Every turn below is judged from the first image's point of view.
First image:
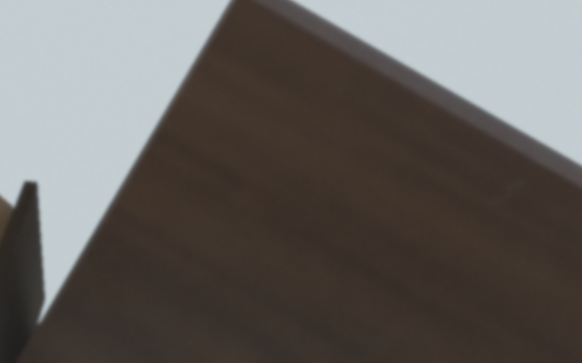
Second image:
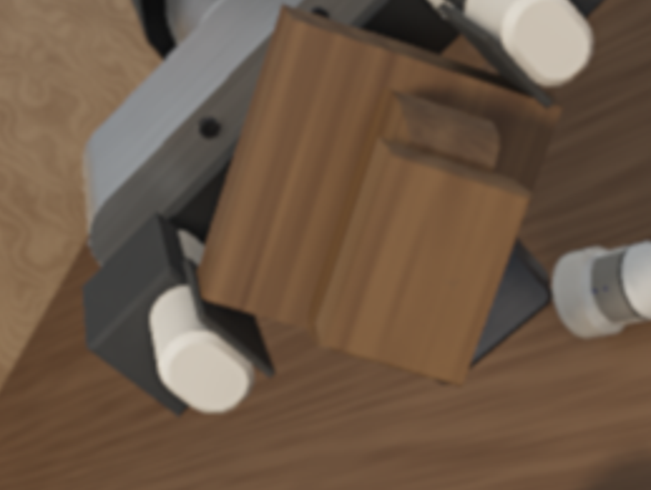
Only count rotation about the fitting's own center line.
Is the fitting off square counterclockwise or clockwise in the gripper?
Clockwise
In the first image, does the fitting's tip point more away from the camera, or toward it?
Away
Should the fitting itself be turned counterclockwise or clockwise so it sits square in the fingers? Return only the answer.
Counterclockwise
